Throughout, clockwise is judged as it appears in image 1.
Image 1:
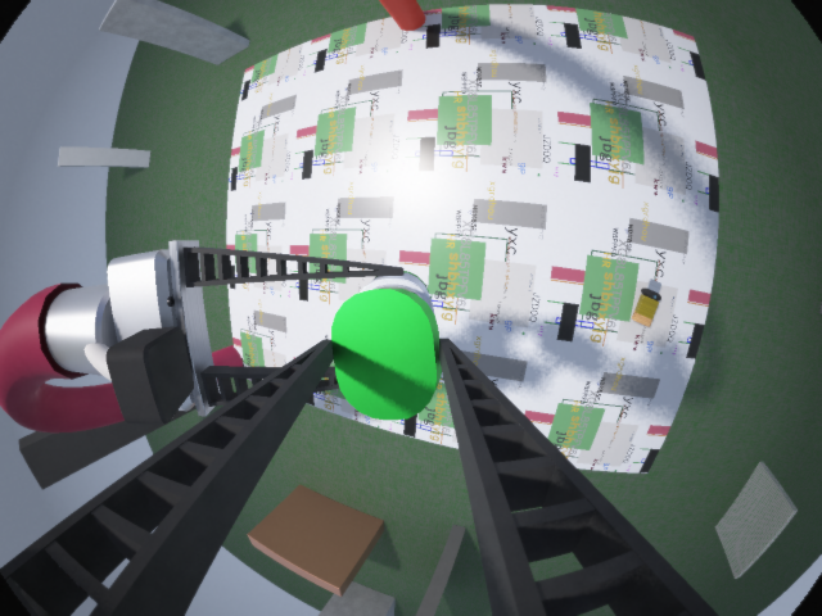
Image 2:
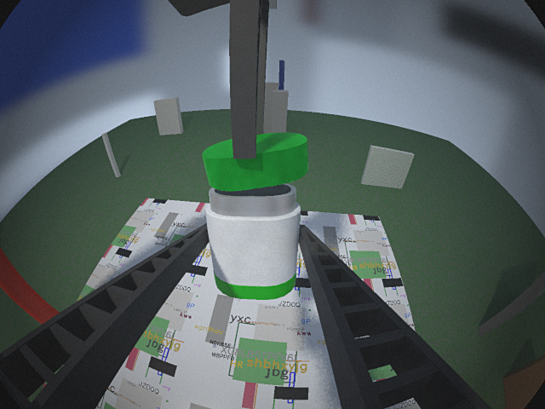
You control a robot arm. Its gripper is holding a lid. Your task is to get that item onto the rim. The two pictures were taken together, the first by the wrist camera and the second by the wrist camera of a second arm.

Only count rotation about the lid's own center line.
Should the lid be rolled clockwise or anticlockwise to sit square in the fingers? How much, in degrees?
6° clockwise
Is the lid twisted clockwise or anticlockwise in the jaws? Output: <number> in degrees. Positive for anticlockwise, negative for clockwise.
+6
